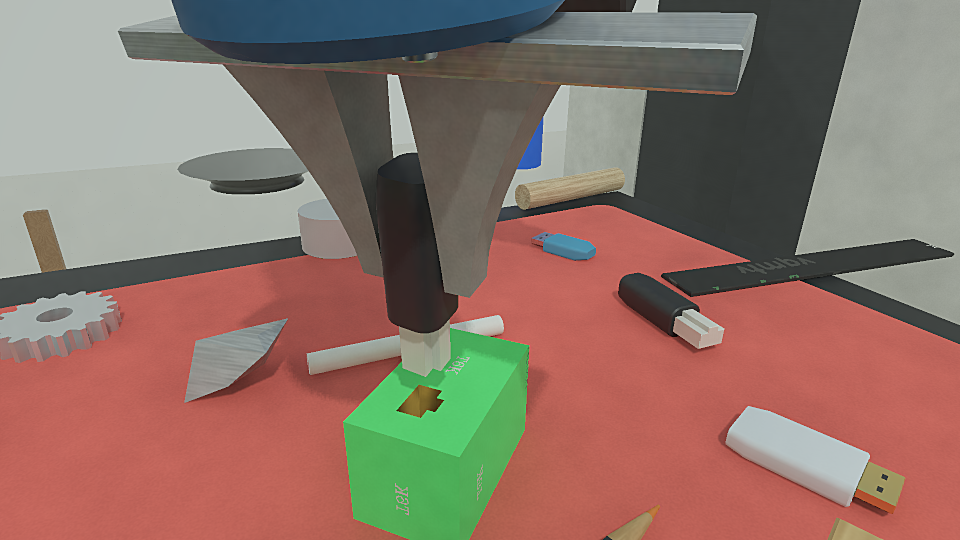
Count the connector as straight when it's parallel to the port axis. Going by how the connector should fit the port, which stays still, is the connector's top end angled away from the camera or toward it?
The top end is angled 10.5 degrees toward the camera.
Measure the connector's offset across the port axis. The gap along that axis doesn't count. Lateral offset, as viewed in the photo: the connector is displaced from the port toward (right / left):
Right
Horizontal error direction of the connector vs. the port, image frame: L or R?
R
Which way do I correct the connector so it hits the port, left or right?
left
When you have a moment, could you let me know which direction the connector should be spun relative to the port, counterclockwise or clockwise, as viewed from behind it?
Counterclockwise
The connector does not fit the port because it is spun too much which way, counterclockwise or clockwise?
clockwise
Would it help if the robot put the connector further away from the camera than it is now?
No
